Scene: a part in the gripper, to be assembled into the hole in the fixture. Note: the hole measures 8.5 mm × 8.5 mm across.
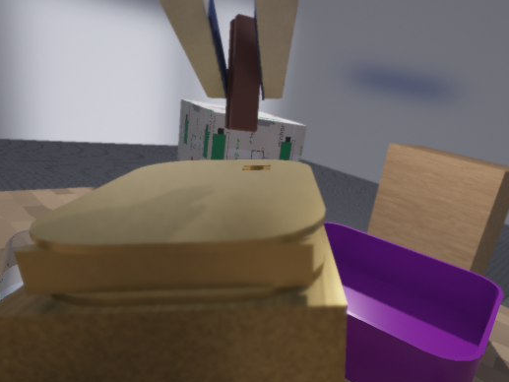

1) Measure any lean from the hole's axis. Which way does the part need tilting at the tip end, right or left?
Right
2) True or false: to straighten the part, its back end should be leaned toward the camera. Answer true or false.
true
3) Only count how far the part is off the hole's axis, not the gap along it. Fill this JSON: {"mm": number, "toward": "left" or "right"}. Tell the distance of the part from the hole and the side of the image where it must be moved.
{"mm": 4, "toward": "right"}
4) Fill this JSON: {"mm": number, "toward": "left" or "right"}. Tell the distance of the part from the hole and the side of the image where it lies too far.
{"mm": 4, "toward": "left"}
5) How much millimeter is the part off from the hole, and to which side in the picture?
4 mm to the left
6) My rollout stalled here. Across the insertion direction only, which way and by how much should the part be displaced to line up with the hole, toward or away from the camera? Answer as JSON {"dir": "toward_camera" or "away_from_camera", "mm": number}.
{"dir": "away_from_camera", "mm": 6}
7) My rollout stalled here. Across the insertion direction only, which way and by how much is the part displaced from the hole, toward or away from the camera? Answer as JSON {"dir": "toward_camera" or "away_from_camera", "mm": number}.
{"dir": "toward_camera", "mm": 6}
